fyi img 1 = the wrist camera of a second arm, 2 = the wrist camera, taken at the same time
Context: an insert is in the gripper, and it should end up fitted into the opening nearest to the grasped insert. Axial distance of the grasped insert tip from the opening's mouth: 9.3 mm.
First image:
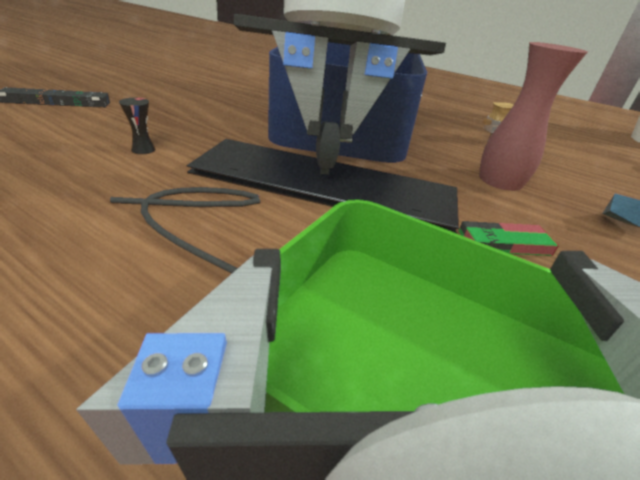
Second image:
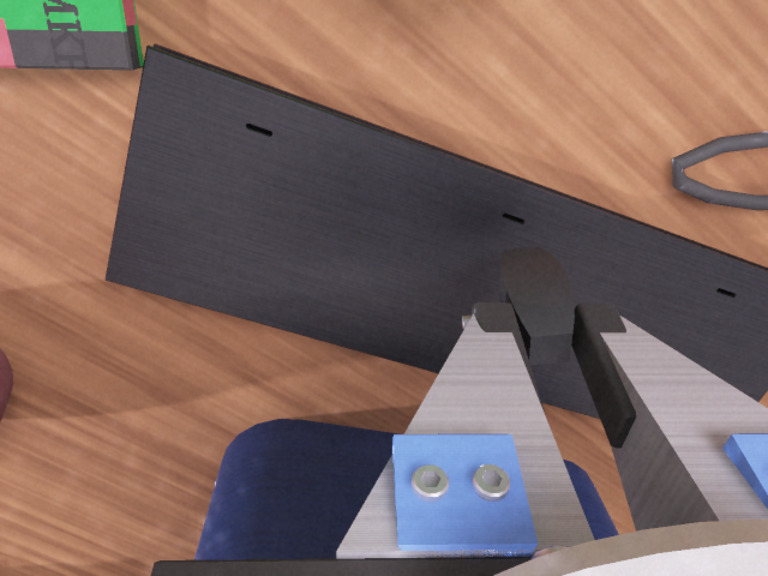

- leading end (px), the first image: [324, 173]
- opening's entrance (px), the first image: [321, 188]
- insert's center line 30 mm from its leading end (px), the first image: [329, 129]
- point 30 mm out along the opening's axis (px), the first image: [326, 148]
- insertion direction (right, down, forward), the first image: [-0.10, 0.81, 0.59]
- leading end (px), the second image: [515, 249]
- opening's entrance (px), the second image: [513, 218]
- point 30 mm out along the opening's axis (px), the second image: [549, 266]
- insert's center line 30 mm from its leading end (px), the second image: [544, 333]
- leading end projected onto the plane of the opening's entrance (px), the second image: [506, 236]
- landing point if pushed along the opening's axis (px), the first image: [323, 185]
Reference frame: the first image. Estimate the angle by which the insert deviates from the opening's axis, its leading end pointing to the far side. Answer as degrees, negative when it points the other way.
-13.0
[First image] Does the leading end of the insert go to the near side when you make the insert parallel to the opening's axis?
no
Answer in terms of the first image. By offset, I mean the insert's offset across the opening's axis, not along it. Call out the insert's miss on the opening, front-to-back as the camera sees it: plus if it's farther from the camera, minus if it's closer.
+4.9 mm
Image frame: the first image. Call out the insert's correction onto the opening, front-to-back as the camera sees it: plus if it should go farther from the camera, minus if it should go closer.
-4.9 mm
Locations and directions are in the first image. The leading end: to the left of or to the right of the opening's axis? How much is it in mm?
right, 0.8 mm
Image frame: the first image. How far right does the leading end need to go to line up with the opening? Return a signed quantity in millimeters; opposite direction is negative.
-0.8
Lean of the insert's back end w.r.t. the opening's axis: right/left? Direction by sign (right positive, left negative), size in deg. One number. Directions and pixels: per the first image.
0.0
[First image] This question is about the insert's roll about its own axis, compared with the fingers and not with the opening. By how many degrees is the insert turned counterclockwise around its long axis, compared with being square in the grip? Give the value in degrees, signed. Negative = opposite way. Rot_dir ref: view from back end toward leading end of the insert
8.0
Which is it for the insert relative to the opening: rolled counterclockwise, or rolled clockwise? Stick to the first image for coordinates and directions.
counterclockwise
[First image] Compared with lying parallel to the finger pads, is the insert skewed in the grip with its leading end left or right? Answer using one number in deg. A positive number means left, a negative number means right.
0.0
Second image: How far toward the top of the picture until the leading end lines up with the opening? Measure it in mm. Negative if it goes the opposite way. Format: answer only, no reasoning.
4.8
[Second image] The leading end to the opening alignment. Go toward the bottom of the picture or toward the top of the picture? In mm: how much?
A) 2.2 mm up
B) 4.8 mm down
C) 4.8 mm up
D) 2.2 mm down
C
